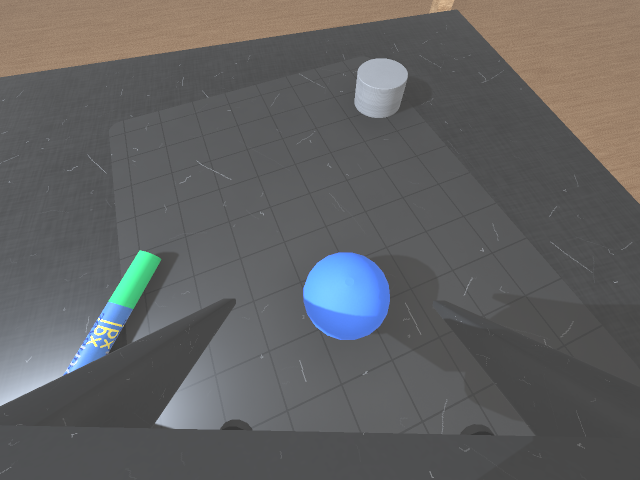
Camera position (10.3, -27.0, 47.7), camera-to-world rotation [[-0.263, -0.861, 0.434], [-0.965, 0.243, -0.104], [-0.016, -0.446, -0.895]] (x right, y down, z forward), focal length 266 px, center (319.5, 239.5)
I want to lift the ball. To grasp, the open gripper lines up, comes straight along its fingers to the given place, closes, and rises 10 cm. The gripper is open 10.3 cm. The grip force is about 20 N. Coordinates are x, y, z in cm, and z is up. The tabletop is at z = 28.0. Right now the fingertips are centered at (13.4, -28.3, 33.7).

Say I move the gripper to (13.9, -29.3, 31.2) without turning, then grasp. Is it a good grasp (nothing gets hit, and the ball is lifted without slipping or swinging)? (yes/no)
yes

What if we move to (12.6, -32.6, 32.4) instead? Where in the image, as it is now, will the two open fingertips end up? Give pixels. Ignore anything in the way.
(318, 299) and (499, 301)

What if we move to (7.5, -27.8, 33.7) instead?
(239, 437) and (482, 442)

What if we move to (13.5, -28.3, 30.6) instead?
(250, 311) and (413, 313)

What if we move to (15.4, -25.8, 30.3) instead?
(209, 295) and (364, 296)
